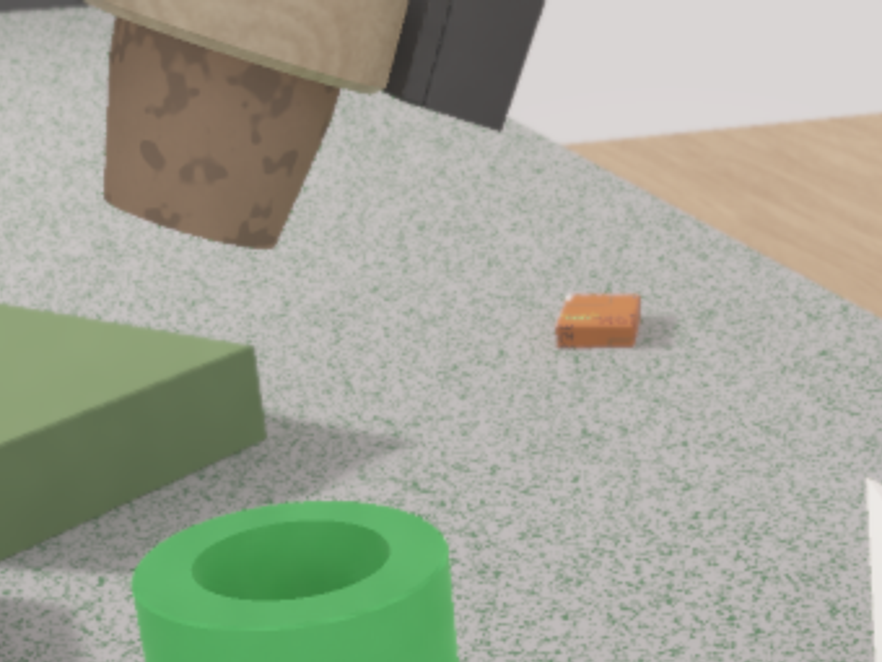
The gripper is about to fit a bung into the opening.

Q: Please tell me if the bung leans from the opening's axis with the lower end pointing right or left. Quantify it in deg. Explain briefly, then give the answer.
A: Lower end at (190, 221)
20 mm back along its center line: (236, 29)
If it were straight, that would be at (160, 20)
The difference has a component of 74.1 px right
At about 10.22 px/mm, that's 74.1 / 10.22 = 7.3 mm
Its upper end leans asin(7.3 / 20) = 21° that way, so its lower end points left
Answer: left, 21°
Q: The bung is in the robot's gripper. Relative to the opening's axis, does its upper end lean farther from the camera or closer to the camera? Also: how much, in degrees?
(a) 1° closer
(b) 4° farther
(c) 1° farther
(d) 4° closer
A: b
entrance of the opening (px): (291, 558)
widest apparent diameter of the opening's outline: 200 px
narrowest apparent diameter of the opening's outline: 77 px
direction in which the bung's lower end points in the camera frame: [-0.31, 0.91, 0.28]
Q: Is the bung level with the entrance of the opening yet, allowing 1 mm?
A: no
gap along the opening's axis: 39.8 mm
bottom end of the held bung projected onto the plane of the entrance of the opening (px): (243, 567)
